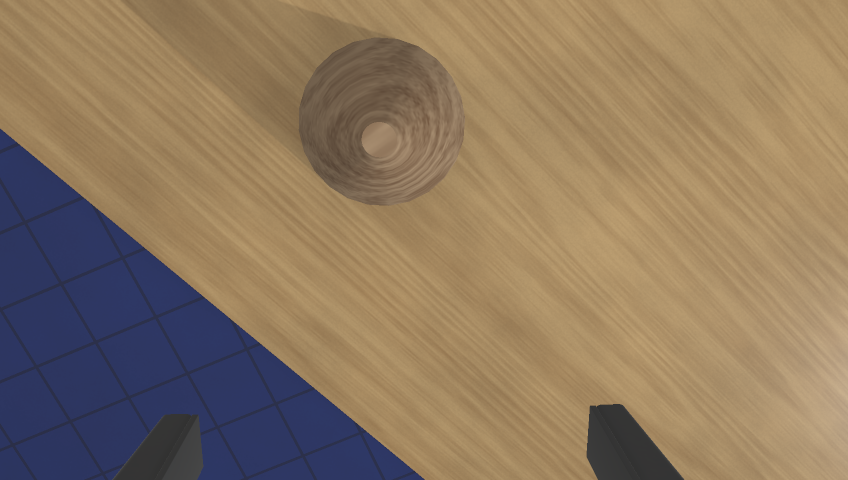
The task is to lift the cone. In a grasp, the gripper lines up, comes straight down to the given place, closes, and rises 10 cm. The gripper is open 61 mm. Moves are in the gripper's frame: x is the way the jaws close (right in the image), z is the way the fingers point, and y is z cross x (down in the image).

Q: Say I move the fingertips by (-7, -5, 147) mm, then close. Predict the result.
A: The fingers miss it, and close on air.

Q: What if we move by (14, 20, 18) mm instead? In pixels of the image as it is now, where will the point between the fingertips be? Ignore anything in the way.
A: (471, 476)

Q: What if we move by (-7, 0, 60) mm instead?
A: (366, 305)

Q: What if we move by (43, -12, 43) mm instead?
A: (592, 276)
